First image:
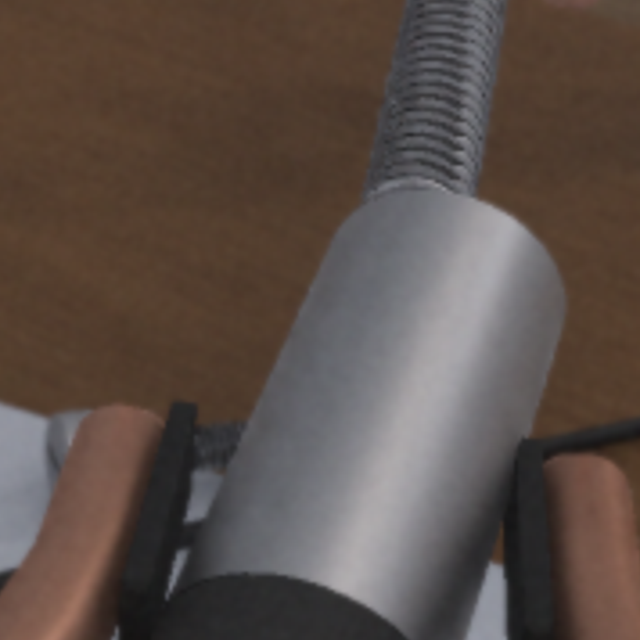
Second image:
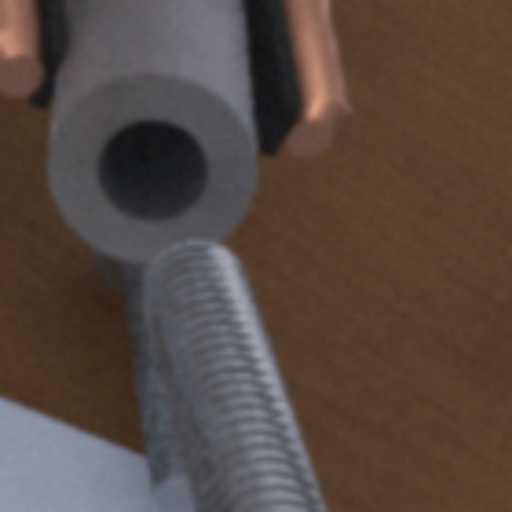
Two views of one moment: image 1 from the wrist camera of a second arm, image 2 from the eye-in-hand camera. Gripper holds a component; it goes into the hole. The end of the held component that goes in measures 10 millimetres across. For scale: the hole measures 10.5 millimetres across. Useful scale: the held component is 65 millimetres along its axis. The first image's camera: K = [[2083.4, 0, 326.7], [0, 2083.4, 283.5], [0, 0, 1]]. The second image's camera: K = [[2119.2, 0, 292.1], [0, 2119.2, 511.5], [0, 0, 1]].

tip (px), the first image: (413, 225)
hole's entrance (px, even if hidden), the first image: (444, 289)
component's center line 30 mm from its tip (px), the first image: (452, 26)
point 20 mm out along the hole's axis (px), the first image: (499, 147)
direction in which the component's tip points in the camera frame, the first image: [-0.15, 0.66, -0.73]
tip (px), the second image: (194, 286)
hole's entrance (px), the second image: (152, 171)
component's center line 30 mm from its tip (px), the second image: (248, 471)
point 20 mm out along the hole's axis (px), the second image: (151, 273)
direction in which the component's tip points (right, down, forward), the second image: [-0.18, -0.57, 0.80]
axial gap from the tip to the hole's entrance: 0.012 m
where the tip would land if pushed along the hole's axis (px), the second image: (192, 225)
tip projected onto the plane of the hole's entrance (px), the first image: (376, 314)
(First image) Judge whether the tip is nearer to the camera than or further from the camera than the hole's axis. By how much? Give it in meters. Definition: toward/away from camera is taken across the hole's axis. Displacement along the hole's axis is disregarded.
further, 0.005 m
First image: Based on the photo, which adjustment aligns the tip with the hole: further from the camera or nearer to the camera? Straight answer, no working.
nearer
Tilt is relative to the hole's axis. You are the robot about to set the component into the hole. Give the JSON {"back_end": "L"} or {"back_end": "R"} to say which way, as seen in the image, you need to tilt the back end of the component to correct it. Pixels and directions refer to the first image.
{"back_end": "R"}
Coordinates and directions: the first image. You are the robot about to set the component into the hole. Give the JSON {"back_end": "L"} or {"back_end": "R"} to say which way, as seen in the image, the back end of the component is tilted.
{"back_end": "L"}
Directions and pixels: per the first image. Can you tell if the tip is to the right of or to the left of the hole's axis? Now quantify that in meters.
left, 0.004 m
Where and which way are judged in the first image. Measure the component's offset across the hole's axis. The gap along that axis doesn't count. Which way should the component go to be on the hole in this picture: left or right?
right
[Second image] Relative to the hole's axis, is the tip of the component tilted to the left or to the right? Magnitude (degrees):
left, 8 degrees
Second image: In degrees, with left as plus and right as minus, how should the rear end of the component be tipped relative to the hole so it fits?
+8°
